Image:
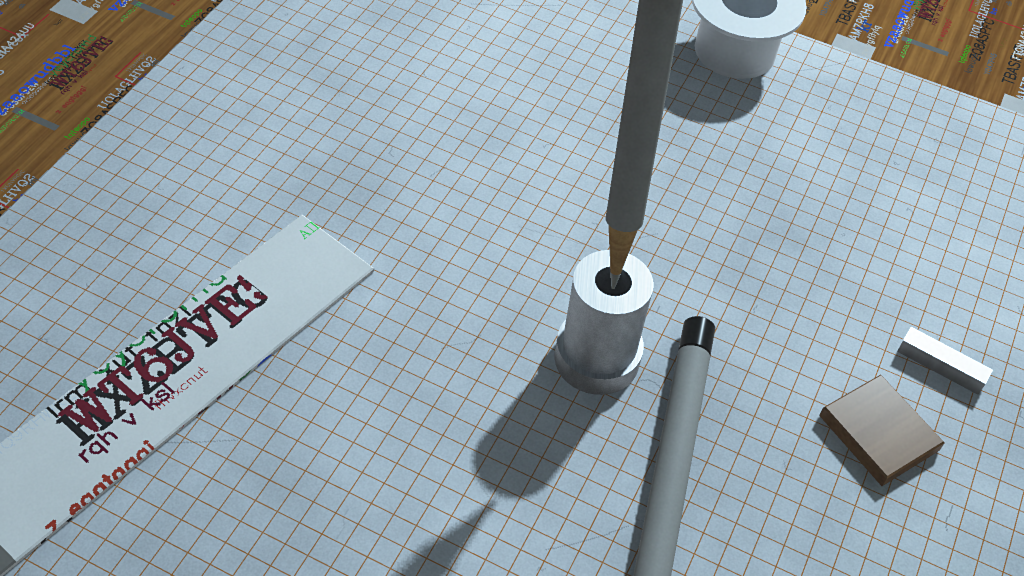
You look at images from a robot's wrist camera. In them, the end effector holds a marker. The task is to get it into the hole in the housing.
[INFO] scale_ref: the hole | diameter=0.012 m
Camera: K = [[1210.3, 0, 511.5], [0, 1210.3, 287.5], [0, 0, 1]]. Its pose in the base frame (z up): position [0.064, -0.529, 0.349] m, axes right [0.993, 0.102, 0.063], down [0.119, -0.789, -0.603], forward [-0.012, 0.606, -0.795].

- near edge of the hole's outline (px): x=610, y=295
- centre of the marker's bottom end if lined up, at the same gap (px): x=616, y=269
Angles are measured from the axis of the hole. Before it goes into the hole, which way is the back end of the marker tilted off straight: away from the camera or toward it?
The back end is tilted 11° away from the camera.
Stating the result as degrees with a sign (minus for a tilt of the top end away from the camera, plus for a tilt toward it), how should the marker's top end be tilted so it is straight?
+11°
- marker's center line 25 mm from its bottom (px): x=623, y=224
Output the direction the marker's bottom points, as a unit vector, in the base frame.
[0.01, -0.20, -0.98]
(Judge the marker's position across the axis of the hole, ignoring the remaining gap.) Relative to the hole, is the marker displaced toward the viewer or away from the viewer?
Toward the viewer
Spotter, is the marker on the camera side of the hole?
Yes
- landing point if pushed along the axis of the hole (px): x=610, y=299
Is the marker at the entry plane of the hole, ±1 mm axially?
no
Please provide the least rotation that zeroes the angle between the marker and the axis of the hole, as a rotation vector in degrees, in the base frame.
[11, 1, 0]
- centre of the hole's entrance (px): x=613, y=281
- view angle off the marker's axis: 49 degrees
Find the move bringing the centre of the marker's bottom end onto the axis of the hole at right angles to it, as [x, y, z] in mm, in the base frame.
[0.5, 7.5, 0.0]
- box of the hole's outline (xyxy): [594, 266, 631, 296]
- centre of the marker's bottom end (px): x=613, y=287
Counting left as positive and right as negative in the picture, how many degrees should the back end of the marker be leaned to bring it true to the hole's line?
-2°
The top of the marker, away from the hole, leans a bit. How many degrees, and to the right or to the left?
2° to the left
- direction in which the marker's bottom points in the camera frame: [-0.07, 0.75, 0.66]
